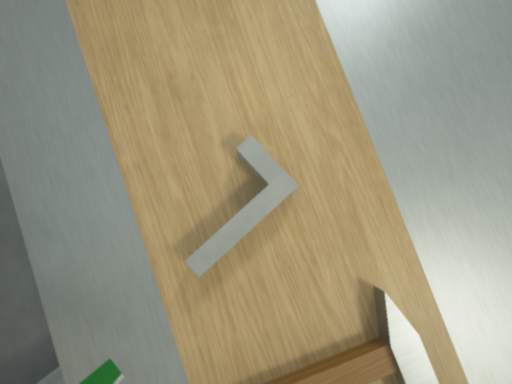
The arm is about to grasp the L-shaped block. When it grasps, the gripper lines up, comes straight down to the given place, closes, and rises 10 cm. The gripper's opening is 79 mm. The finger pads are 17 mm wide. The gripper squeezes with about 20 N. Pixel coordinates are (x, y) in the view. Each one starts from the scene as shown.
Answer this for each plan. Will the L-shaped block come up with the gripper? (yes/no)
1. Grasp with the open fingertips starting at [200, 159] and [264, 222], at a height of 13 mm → yes
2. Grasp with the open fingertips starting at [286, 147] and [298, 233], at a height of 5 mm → no
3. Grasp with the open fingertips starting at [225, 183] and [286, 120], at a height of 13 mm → yes
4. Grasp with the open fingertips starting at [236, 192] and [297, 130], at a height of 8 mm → yes
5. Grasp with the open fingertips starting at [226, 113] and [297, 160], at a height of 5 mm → no
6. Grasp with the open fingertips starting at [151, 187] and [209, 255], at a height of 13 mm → no
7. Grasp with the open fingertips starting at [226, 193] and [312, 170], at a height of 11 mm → yes
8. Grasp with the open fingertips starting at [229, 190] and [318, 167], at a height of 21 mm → yes
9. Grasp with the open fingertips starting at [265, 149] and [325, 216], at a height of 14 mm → no
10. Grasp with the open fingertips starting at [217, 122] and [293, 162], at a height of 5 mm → no
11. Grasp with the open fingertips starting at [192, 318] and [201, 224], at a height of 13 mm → no
